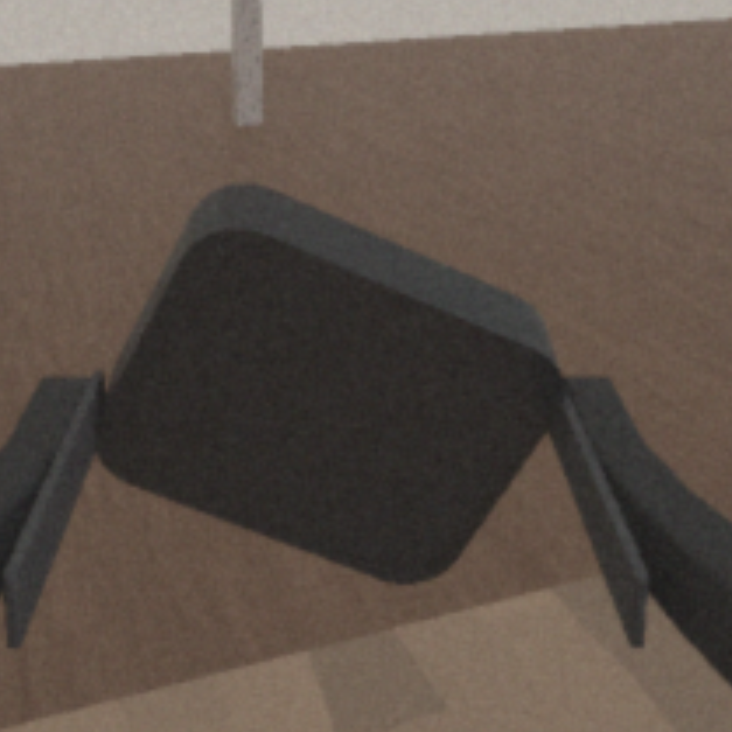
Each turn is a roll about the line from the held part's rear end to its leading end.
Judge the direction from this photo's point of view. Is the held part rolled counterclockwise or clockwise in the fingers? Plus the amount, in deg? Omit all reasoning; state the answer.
Clockwise, 26.3°
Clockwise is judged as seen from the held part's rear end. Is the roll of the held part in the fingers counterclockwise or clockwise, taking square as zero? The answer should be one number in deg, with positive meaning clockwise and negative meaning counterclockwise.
26.3
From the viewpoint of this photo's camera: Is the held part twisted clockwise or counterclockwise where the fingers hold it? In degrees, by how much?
Clockwise, 26.3°
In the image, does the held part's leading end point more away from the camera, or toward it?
Away
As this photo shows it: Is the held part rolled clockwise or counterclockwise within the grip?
Clockwise
